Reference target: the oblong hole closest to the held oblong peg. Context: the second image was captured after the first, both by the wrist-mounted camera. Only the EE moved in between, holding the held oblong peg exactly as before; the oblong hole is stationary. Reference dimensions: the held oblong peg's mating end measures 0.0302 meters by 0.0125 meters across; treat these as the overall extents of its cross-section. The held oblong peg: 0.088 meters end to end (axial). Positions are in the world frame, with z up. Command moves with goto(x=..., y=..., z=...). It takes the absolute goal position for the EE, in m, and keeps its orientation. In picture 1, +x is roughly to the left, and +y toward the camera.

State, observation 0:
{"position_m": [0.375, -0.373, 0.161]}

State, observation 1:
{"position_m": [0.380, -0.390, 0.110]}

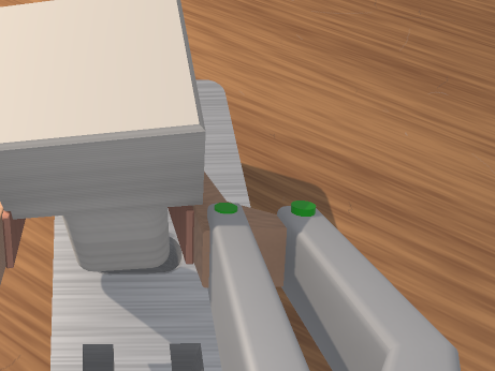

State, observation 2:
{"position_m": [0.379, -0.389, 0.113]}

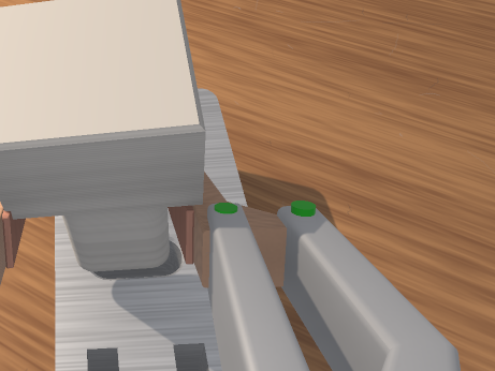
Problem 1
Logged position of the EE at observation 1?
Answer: [0.380, -0.390, 0.110]
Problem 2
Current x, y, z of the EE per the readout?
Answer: [0.379, -0.389, 0.113]
